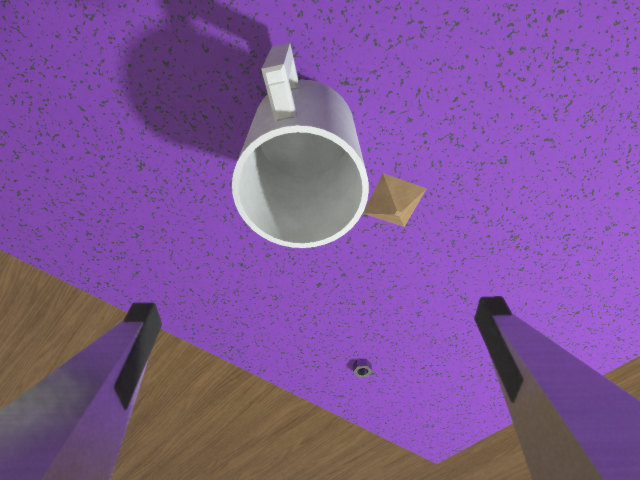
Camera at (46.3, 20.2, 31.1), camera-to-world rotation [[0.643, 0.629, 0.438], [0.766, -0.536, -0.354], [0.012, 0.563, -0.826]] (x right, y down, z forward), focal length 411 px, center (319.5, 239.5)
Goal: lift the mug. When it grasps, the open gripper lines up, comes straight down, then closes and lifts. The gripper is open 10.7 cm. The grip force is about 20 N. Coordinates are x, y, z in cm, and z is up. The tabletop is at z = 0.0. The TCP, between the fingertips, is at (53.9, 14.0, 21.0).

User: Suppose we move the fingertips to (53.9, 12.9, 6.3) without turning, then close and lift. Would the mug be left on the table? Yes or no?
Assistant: No

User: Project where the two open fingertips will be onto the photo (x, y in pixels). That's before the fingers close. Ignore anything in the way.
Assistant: (220, 158) and (386, 155)

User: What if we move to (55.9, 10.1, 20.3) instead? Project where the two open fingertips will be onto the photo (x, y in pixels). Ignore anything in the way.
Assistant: (144, 373) and (407, 369)

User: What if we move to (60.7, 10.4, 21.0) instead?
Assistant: (234, 436) and (476, 432)

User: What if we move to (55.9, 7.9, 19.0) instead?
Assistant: (124, 370) and (361, 366)

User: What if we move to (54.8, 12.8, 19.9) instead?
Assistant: (168, 321) and (451, 316)
